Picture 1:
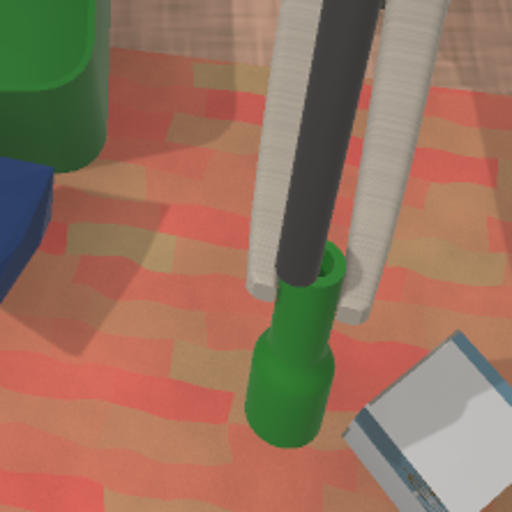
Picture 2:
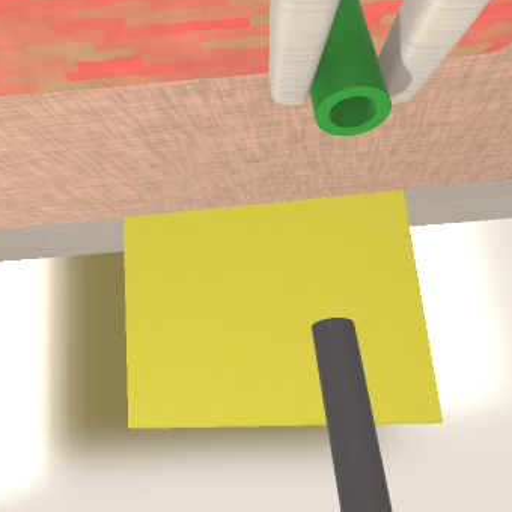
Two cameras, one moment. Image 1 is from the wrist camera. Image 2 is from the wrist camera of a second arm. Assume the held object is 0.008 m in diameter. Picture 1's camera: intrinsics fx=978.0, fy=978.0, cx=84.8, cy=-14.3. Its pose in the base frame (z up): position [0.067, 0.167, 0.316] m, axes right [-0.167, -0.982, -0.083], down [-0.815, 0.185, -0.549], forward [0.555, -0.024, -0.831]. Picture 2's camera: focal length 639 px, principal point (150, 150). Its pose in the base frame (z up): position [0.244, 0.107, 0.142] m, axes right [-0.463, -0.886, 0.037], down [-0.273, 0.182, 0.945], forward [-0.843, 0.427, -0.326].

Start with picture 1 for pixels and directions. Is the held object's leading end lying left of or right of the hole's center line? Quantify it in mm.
3.0 mm left
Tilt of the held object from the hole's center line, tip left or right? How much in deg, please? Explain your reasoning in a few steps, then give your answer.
Tip at (296, 268)
50 mm back along its center line: (337, 72)
If it were straight, that would be at (336, 64)
The difference has a component of 2.8 px right
At about 6.86 px/mm, that's 2.8 / 6.86 = 0.4 mm
Its rear end leans asin(0.4 / 50) = 0° that way
Answer: 0°
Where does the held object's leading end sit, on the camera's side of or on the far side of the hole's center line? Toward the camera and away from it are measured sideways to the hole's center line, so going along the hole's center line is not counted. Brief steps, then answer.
Picture 1: tip at (296, 268), hole at (314, 260)
Picture 2: tip at (332, 325), hole at (352, 112)
Let g be the gap along the axis, d the offset away from picture 1's camera, and s the offset to the right in picture 1
s ≈ -3.0 mm
In picture 1 it looks -2.2 mm out along the axis: 0.62 g + 0.78 d + 0.01 s = -2.2
In picture 2 it looks 38.1 mm out along the axis: 0.77 g - 0.59 d + 0.25 s = 38.1
Solving: g = 30.0 mm, d = -26.7 mm
Answer: camera's side
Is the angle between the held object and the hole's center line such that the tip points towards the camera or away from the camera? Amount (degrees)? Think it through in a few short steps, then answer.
If it were straight, the held object would be seen about 38° from end-on
It's seen about 36° from end-on
Its rear end leans 38 - 36 = 2° towards the camera, so its tip points away from the camera
Answer: 2° away
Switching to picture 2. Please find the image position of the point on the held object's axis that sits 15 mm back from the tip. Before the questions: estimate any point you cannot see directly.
(347, 408)
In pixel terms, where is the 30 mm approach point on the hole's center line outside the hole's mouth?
(390, 256)
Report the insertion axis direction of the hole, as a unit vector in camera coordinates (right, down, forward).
[0.00, -0.78, 0.62]
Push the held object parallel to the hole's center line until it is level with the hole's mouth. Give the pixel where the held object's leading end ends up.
(308, 193)
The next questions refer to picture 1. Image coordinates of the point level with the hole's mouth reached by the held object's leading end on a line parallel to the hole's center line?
(279, 360)
